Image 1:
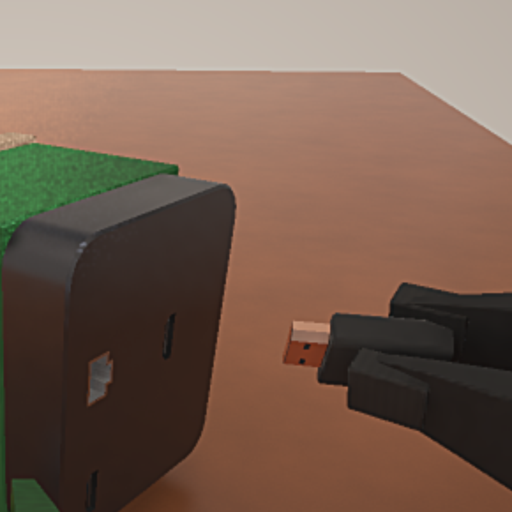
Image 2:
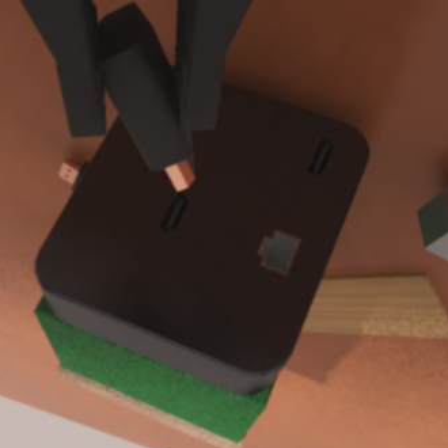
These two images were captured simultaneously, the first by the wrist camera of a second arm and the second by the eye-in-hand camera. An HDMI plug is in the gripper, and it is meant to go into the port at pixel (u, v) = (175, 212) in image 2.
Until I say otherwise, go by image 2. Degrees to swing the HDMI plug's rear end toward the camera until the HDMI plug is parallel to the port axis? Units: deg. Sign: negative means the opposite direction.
9
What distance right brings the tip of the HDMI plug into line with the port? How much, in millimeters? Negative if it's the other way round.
-2.0
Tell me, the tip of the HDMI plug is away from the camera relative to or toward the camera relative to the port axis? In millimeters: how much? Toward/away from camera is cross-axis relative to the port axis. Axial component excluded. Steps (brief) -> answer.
Image 2: tip at (185, 168), port at (175, 212)
Image 1: tip at (286, 345), port at (168, 337)
Let g be the gap along the axis, d the offset away from image 2's camera, and s the offset to the right in image 2
s ≈ 2.0 mm
In image 2 it looks 10.3 mm out along the axis: 0.56 g + 0.83 d - 0.01 s = 10.3
In image 1 it looks 28.5 mm out along the axis: 0.89 g + 0.33 d - 0.3 s = 28.5
Solving: g = 37.5 mm, d = -12.8 mm
=> 12.8 mm toward
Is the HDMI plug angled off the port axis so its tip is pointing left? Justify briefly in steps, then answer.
Tip at (185, 168)
30 mm back along its center line: (129, 56)
If it were straight, that would be at (194, 63)
The difference has a component of 66.4 px left
At about 5.2 px/mm, that's 66.4 / 5.2 = 12.8 mm
Its rear end leans asin(12.8 / 30) = 25° that way, so its tip points right
=> No
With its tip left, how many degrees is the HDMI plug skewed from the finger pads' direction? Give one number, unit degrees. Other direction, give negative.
-24
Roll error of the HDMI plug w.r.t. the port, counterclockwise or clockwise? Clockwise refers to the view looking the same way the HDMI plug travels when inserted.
Counterclockwise
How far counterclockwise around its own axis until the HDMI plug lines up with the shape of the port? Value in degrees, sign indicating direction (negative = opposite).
-28
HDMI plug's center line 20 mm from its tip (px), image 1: (372, 353)
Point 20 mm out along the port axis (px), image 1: (230, 357)
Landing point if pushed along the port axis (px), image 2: (178, 248)
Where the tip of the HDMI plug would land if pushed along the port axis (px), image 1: (160, 308)
